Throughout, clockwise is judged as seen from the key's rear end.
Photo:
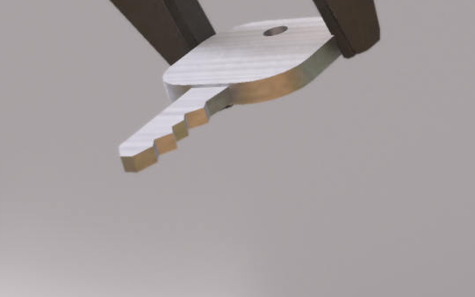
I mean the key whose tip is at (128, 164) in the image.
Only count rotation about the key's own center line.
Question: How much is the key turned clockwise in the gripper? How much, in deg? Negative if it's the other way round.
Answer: -17
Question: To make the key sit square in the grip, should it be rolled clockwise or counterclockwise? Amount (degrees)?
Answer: 17° clockwise
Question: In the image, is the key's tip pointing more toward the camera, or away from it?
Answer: toward
